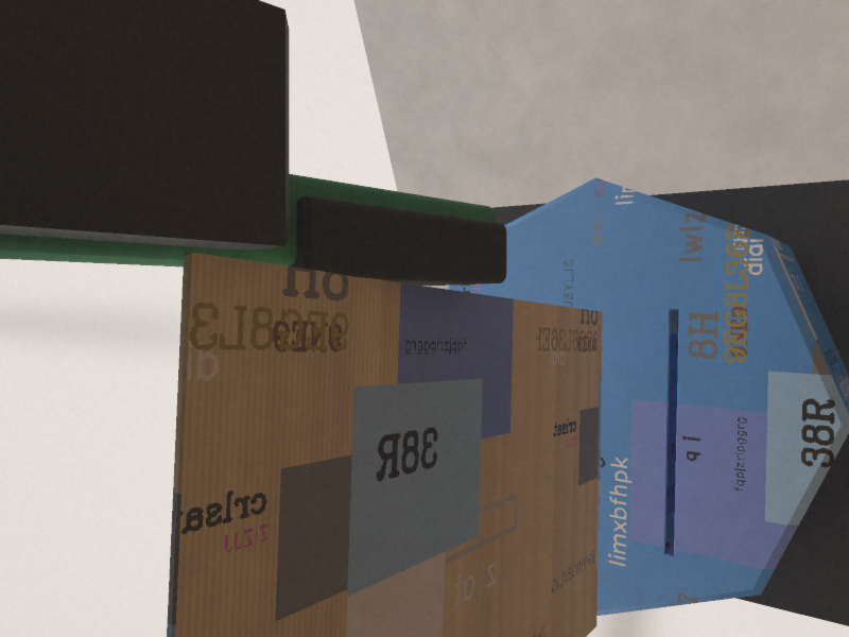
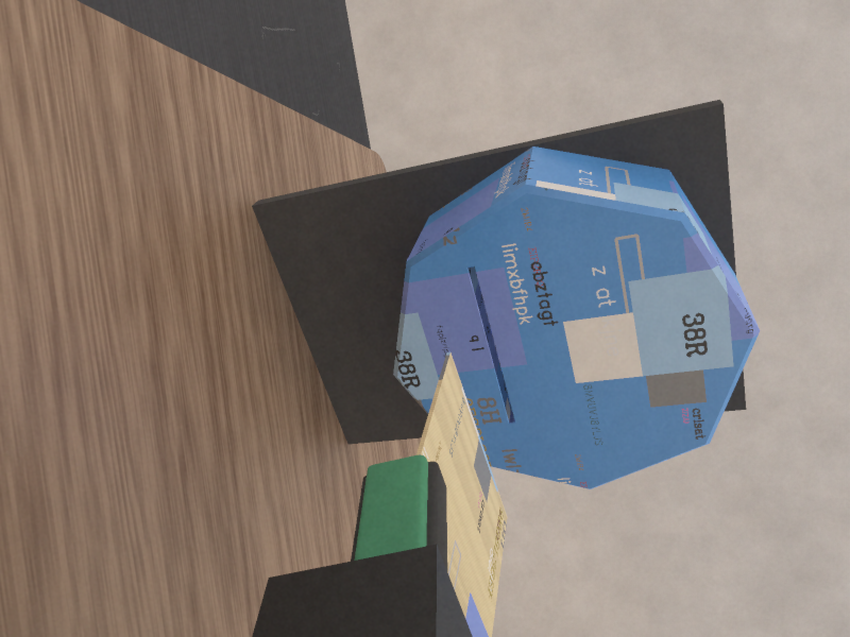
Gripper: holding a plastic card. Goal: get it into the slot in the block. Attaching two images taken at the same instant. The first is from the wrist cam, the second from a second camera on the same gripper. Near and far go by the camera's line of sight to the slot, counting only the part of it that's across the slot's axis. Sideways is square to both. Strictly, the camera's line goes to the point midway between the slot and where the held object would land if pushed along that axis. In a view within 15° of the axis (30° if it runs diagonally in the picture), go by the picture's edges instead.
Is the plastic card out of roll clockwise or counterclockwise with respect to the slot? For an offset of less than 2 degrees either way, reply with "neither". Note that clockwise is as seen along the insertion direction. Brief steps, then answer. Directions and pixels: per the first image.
Across its leading end, its midline runs from [594, 616] to [600, 319]
Matched to the slot, that would run from [592, 616] to [603, 319]
So it's rolled about 1° counterclockwise
So: neither

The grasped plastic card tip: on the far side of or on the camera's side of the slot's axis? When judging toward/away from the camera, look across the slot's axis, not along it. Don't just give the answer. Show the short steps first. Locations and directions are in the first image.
The first image: leading end at [597, 467], slot at [671, 432]
The second image: leading end at [479, 440], slot at [492, 349]
Let g be the gap along the axis, d the offset away from the first image's camera, and s the offset downward in the first image
s ≈ -0.7 mm
In the first image it looks 13.8 mm out along the axis: 0.31 g + 0.95 d + 0.01 s = 13.8
In the second image it looks 22.3 mm out along the axis: 0.55 g - 0.7 d - 0.46 s = 22.3
Solving: g = 41.3 mm, d = 1.1 mm
So: far side

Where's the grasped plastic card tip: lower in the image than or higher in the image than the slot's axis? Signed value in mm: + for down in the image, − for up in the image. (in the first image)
-0.7

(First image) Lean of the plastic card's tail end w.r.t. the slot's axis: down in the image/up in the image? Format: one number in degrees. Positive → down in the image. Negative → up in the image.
-2

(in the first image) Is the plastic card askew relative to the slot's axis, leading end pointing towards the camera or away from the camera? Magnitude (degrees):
3 degrees away

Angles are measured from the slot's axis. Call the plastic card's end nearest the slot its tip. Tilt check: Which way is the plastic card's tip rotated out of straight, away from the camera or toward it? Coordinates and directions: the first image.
The tip is rotated 3° away from the camera.
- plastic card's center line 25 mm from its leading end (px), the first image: [537, 491]
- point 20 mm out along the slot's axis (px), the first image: [643, 447]
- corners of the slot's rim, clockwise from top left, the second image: [468, 269], [474, 268], [514, 421], [508, 421]
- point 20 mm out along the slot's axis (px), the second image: [484, 389]
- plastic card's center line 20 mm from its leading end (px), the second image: [467, 503]
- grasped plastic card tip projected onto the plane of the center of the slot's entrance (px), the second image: [497, 349]
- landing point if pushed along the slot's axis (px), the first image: [665, 431]

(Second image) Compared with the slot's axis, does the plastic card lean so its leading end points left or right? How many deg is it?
0 degrees
